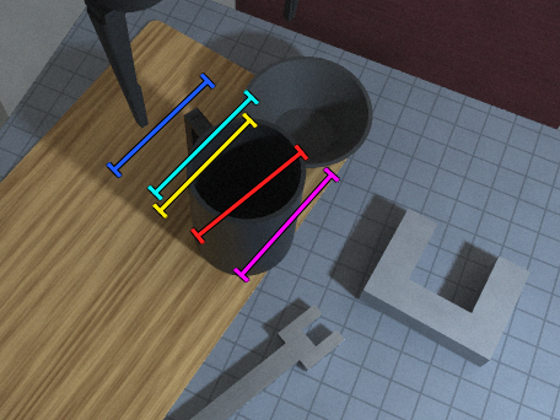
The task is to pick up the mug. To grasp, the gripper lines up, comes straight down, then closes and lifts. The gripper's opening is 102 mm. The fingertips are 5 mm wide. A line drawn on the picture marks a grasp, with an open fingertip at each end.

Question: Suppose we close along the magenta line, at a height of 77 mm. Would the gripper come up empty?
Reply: Yes
